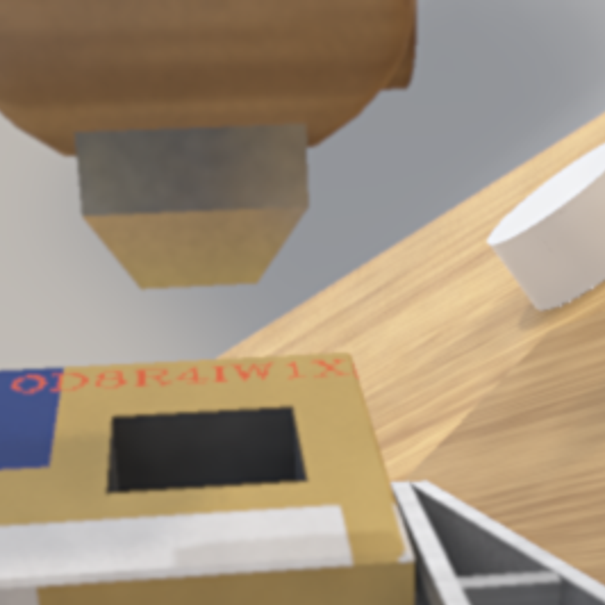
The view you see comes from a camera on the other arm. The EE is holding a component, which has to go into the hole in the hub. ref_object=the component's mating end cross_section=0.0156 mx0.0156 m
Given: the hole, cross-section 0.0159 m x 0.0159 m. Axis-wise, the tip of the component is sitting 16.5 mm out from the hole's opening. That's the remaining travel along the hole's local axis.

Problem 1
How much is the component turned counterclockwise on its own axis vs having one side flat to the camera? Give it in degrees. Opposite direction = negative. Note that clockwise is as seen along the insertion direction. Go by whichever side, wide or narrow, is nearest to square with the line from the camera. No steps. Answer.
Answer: +2
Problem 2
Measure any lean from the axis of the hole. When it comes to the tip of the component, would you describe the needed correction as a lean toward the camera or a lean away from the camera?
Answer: Away
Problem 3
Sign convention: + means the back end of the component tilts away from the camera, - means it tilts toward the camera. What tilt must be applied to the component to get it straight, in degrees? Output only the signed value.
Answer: -9
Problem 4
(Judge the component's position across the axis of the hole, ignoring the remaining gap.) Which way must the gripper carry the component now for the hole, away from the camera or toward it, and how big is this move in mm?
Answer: Away from the camera, 6.0 mm.
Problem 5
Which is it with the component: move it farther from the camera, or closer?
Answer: Move it farther from the camera, 6.0 mm.
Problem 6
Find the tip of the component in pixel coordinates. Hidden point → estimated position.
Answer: [196, 277]
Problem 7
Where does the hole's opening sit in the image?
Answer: [205, 447]
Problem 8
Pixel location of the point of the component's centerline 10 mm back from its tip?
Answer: [188, 140]
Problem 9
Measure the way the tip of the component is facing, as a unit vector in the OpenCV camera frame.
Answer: [0.03, 0.95, 0.32]
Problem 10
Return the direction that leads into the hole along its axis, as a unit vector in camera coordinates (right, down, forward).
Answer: [0.01, 0.89, 0.46]
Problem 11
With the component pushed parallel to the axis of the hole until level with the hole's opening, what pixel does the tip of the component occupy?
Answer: [209, 477]
